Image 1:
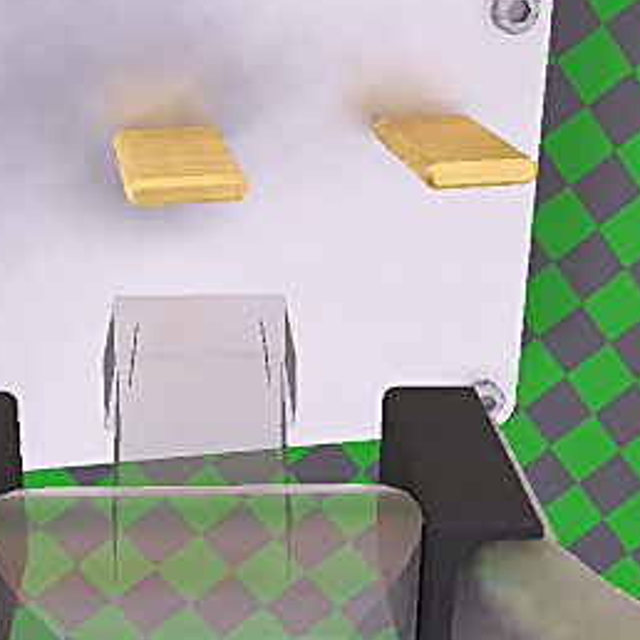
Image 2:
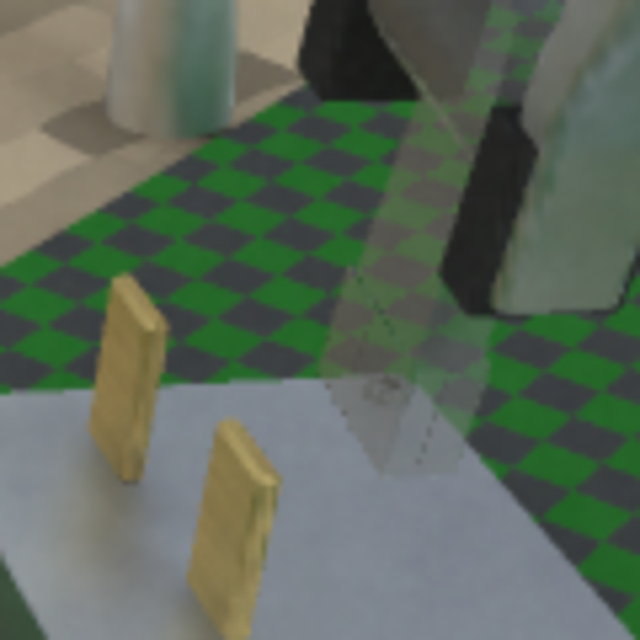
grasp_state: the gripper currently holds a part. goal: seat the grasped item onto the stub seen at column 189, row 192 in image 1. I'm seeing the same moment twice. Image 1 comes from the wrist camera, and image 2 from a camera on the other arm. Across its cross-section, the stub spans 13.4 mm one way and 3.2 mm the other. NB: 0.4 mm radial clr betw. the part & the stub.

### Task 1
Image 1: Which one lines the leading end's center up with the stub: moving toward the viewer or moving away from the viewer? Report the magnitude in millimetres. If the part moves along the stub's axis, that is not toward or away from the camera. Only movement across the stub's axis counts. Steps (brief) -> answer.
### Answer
Image 1: leading end at (199,329), stub at (189,192)
Image 2: leading end at (384,423), stub at (249,445)
Let g be the gap along the axis, d the offset away from image 1's camera, and s the offset to the right in image 1
s ≈ -4.0 mm
In image 1 it looks 14.5 mm out along the axis: 0.35 g + 0.94 d + 0.05 s = 14.5
In image 2 it looks 5.0 mm out along the axis: 0.88 g + 0.34 d + 0.34 s = 5.0
Solving: g = 1.4 mm, d = 15.1 mm
Answer: Toward, 15.1 mm
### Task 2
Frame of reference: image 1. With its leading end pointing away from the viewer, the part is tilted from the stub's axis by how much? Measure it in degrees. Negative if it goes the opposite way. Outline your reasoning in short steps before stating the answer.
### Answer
Leading end at (199,329)
30 mm back along its center line: (201,486)
If it were straight, that would be at (249,484)
The difference has a component of 12.7 px toward the viewer
At about 9.95 px/mm, that's 12.7 / 9.95 = 1.3 mm
Its back end leans asin(1.3 / 30) = 2° that way, so its leading end points away from the viewer
Answer: 2
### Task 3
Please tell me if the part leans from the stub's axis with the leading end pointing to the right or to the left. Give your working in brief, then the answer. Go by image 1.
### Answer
Leading end at (199,329)
30 mm back along its center line: (201,486)
If it were straight, that would be at (249,484)
The difference has a component of 45.6 px to the left
At about 11.77 px/mm, that's 45.6 / 11.77 = 3.9 mm
Its back end leans asin(3.9 / 30) = 7° that way, so its leading end points to the right
Answer: Right
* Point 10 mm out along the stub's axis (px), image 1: (202,225)
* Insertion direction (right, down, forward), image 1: [-0.14, -0.31, 0.94]
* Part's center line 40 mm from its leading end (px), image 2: (488,96)
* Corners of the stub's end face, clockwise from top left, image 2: (222,418), (236,417), (277,473), (263,474)
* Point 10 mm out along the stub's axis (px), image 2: (266,361)
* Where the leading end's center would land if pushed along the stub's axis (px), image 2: (381,434)
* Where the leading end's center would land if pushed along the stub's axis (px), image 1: (197,323)
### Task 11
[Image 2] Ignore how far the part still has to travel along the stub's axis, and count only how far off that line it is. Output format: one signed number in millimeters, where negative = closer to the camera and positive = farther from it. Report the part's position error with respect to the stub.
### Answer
8.3
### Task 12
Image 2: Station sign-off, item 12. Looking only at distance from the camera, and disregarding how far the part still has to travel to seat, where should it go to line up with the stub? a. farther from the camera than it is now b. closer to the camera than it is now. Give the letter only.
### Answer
b
